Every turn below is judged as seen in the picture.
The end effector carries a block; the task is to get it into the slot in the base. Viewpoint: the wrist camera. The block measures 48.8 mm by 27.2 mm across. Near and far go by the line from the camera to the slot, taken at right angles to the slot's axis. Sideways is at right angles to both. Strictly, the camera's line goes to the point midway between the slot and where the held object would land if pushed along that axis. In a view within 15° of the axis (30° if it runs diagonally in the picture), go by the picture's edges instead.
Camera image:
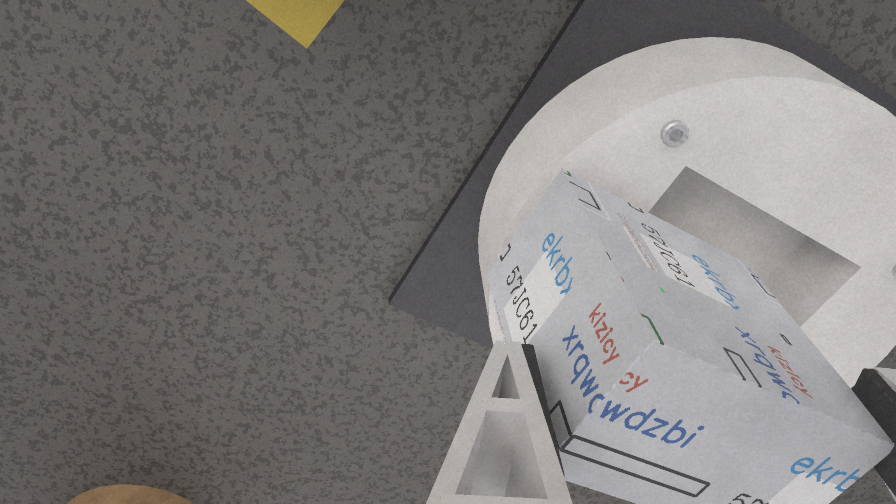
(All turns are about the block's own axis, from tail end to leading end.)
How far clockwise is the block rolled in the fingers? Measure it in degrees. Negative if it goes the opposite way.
23
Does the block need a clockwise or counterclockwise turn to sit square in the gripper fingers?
Counterclockwise
